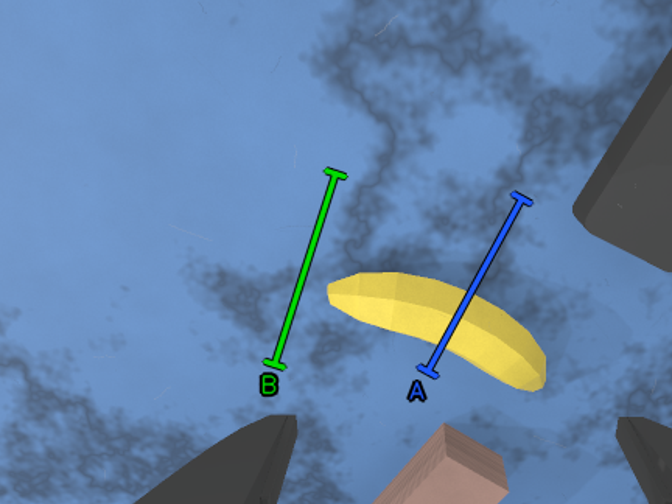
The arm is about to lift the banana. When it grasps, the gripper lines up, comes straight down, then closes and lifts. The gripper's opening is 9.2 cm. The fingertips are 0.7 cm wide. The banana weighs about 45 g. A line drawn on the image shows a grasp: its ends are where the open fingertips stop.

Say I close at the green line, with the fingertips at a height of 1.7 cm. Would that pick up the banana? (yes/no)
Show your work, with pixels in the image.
Open fingertips: (274, 364) and (335, 173)
Way in: clear.
Between the pads: nothing. They close 1.8 cm to the side of it.
Answer: no
